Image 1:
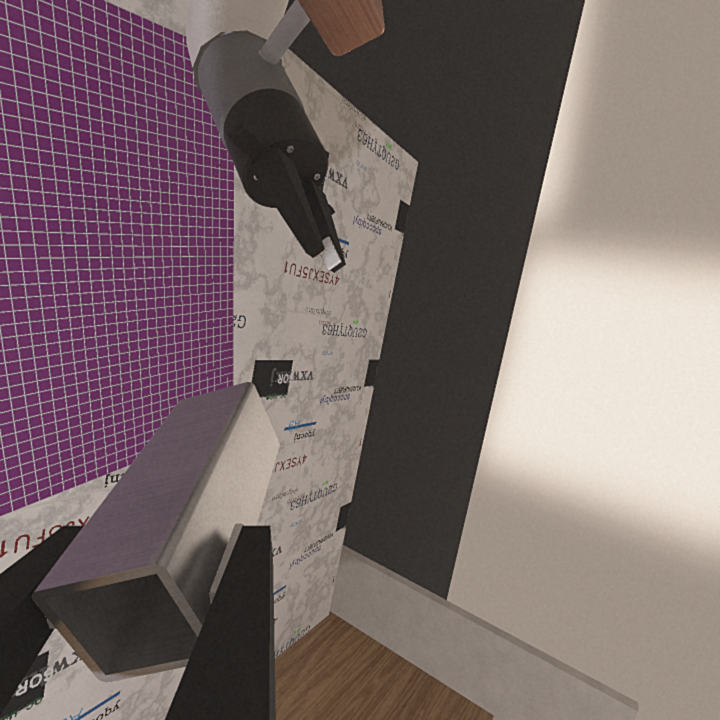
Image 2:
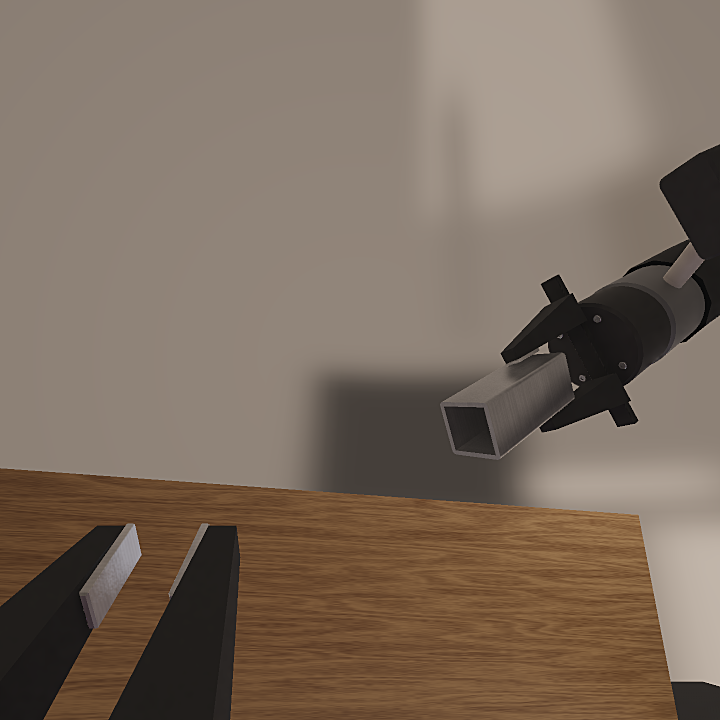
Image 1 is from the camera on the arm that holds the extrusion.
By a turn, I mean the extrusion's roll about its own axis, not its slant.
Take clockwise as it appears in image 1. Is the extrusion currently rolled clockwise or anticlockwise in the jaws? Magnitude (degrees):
16 deg anticlockwise
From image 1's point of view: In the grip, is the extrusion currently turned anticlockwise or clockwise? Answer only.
Anticlockwise
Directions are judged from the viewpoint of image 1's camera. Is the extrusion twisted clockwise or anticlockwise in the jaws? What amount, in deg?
16 deg anticlockwise
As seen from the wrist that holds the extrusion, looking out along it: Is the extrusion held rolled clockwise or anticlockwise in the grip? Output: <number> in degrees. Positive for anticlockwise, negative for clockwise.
16
